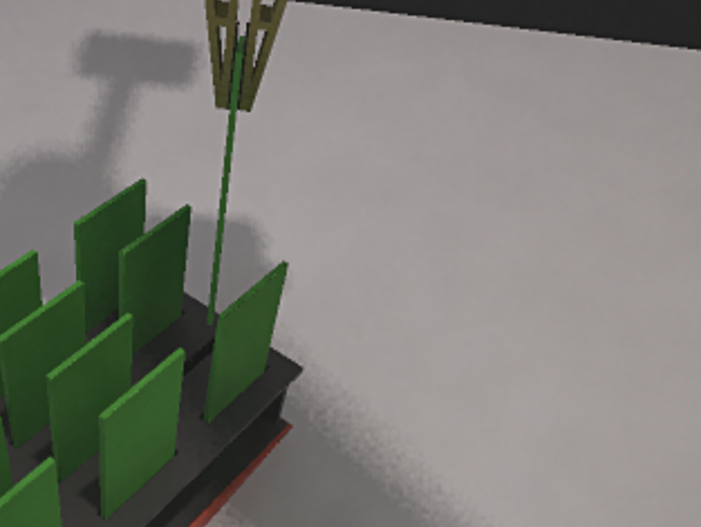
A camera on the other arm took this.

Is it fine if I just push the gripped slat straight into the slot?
Not yet. Tilt the gripped slat's rear end 19.4 degrees closer to the camera, pivoting on its tip. Turn it 33.7 degrees clockwise, as seen from its rear end. Move the gripped slat 5.0 mm left and 7.8 mm closer to the camera. Then push it straight in.
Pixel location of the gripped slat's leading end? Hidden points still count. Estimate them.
(212, 304)
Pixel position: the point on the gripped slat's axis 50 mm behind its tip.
(226, 170)
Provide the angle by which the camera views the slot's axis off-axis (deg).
41.6 degrees
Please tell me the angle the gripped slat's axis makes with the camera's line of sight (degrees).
65.1 degrees
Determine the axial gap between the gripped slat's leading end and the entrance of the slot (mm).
25.1 mm
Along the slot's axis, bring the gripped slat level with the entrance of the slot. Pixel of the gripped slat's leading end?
(206, 349)
